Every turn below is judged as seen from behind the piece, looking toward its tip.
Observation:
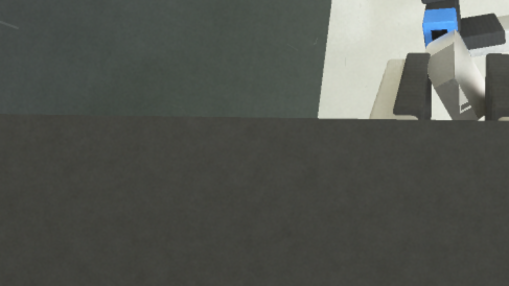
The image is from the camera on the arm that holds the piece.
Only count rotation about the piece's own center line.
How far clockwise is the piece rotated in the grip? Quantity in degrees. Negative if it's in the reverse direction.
-30
